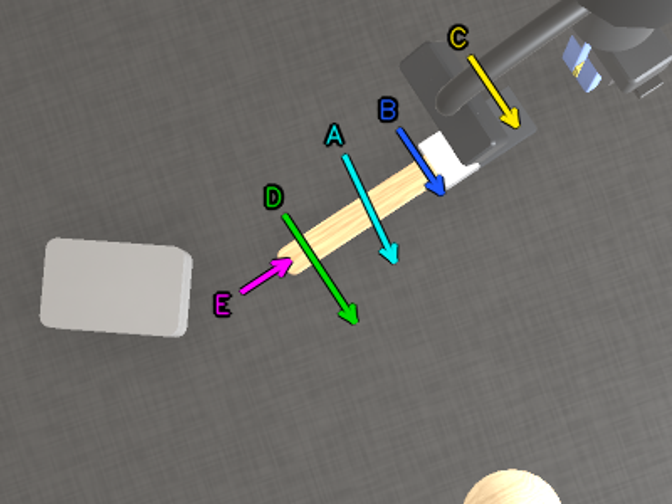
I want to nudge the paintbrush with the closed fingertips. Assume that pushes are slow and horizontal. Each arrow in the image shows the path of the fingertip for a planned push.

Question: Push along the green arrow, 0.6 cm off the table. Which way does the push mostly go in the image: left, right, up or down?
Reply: down

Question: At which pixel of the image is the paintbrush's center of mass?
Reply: (420, 175)

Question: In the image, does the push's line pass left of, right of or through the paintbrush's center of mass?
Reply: Left of it

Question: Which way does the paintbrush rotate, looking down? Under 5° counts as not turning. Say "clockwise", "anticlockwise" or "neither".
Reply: anticlockwise
